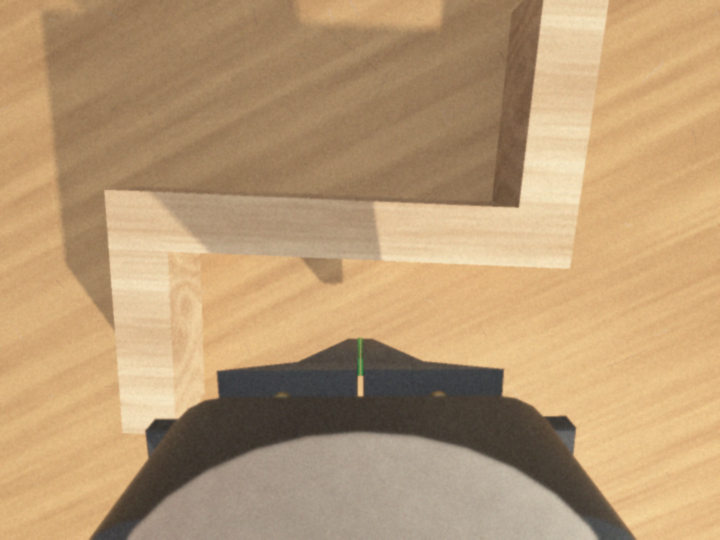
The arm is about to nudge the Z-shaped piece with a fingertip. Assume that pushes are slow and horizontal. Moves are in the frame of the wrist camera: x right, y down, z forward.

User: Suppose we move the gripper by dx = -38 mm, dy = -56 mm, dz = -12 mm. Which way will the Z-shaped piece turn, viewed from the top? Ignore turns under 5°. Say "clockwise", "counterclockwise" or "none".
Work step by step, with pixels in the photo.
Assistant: The push goes from [360, 345] to [247, 185].
In the photo, it goes mostly up.
The center of mass is at [343, 224].
The push's line passes left of the center of mass.
Pushing up, left of the center of mass, turns it clockwise.
Answer: clockwise

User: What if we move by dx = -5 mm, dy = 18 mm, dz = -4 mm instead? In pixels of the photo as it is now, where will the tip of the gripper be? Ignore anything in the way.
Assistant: [347, 398]

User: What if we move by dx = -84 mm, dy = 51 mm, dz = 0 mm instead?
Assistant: [131, 483]

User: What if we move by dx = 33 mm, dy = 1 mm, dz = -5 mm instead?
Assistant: [453, 351]

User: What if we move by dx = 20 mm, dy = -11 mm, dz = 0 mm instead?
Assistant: [415, 316]
